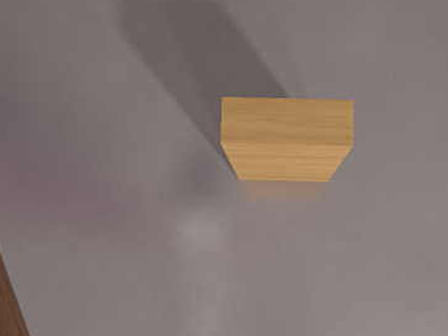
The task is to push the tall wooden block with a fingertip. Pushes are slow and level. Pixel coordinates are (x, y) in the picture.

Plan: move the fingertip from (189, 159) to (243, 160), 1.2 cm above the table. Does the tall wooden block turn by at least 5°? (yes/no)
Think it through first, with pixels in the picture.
In the picture, it goes mostly right.
The center of mass is at (285, 147). Projected to the push's height, it's at (284, 160).
The push's line passes through the center of mass.
Pushing right, through the center of mass, slides it with almost no turn.
Answer: no
